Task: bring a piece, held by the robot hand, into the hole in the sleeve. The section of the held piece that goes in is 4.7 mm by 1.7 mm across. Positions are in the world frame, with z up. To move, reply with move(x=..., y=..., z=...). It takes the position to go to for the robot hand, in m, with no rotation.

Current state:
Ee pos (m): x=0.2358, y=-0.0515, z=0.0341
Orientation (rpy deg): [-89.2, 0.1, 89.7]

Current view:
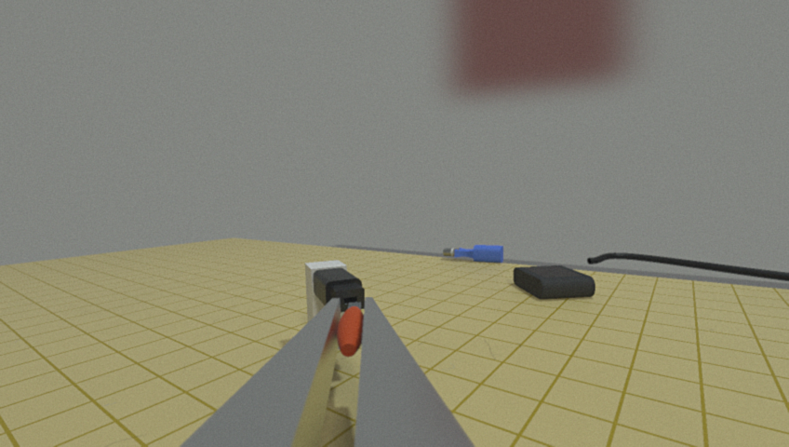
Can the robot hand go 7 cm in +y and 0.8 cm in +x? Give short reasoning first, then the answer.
Now at x=0.2358, y=-0.0515, z=0.0341
Move by x=0.0080, y=0.0700, z=0.0000
x: 0.2358 + 0.0080 = 0.2438
y: -0.0515 + 0.0700 = 0.0185
z: 0.0341 + 0.0000 = 0.0341
Final answer: move(x=0.2438, y=0.0185, z=0.0341)
